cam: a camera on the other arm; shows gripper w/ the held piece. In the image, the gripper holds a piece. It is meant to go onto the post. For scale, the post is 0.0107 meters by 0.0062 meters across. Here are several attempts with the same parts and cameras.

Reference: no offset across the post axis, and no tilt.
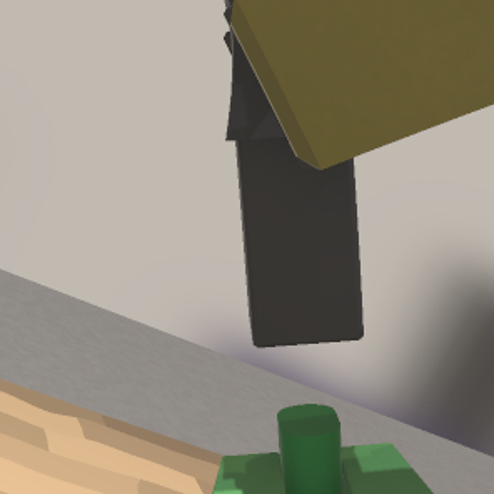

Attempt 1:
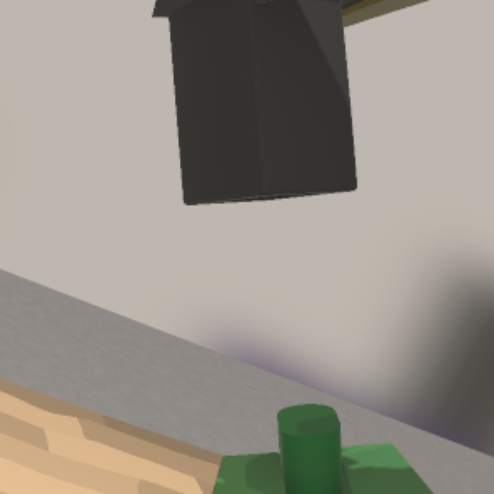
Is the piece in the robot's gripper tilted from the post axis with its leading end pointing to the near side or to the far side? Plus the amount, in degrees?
near side, 6°
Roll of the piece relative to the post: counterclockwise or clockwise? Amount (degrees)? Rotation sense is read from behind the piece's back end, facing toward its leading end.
counterclockwise, 31°
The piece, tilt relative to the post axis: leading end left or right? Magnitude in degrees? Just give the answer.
0°
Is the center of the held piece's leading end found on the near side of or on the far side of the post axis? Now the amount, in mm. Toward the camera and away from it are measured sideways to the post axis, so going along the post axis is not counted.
near side, 4.2 mm
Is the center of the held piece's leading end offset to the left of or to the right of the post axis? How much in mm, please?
left, 2.5 mm

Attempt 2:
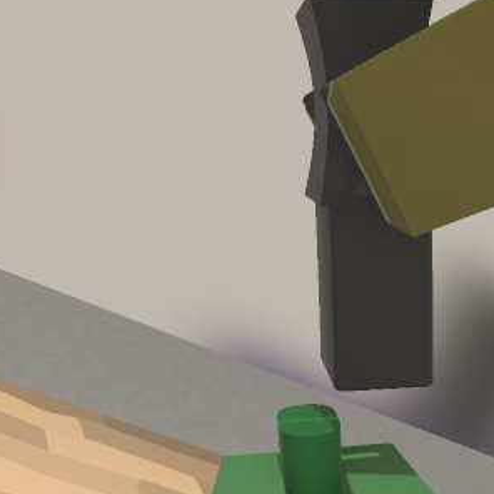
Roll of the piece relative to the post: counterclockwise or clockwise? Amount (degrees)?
0°
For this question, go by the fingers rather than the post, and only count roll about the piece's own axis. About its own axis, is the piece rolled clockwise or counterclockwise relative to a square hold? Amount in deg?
0°
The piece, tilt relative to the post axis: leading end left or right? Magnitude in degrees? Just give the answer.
left, 1°
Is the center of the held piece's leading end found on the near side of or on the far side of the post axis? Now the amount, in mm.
far side, 8.2 mm
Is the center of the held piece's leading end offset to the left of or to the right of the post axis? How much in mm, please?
right, 7.3 mm

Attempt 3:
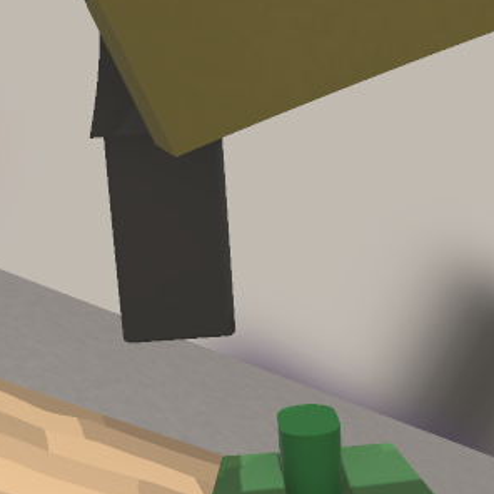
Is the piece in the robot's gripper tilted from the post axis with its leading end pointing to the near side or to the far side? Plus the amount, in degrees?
far side, 5°
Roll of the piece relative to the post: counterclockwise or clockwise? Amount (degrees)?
counterclockwise, 1°
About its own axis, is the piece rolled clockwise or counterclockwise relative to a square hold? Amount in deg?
0°
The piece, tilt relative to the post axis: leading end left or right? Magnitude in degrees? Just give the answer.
left, 1°
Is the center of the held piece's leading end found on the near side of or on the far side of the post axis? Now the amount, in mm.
near side, 0.5 mm
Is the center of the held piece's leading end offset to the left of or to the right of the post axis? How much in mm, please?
left, 12.1 mm

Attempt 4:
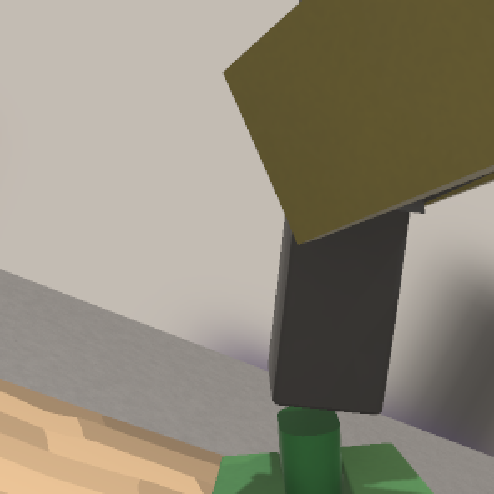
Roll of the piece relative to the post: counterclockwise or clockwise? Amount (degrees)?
clockwise, 1°
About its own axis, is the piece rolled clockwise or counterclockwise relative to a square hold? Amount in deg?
counterclockwise, 30°
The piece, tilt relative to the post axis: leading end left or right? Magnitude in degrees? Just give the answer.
left, 10°
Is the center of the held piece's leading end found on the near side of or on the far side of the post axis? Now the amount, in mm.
near side, 1.4 mm
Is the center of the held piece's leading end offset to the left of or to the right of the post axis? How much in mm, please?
right, 1.5 mm

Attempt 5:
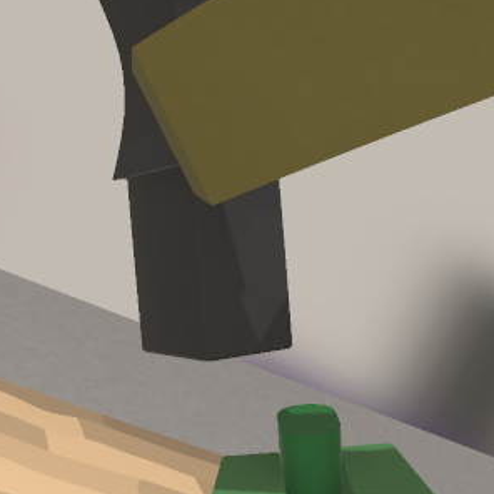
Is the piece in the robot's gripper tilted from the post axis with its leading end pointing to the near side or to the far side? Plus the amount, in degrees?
near side, 6°
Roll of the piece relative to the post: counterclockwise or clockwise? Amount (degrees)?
counterclockwise, 31°
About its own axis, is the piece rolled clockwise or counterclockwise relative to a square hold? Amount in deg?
counterclockwise, 31°
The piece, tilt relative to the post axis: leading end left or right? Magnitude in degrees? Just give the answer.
0°
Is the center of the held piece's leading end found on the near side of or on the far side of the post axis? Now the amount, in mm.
far side, 4.5 mm
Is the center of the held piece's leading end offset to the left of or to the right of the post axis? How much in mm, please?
left, 9.2 mm

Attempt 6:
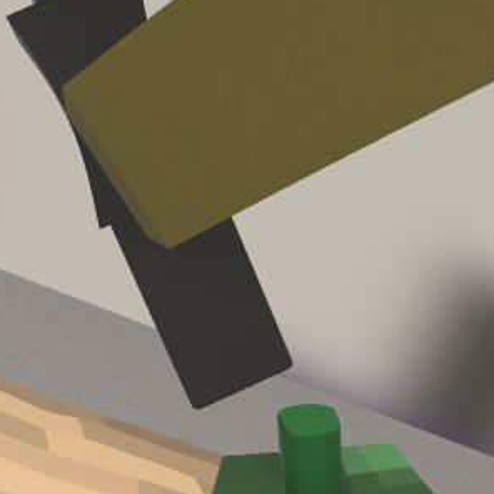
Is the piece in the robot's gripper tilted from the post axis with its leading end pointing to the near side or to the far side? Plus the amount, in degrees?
far side, 2°
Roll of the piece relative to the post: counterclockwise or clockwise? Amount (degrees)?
counterclockwise, 9°
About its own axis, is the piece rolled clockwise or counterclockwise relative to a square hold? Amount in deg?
counterclockwise, 5°
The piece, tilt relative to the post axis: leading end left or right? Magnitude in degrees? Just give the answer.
right, 18°
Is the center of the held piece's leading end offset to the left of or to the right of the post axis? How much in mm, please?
left, 7.4 mm
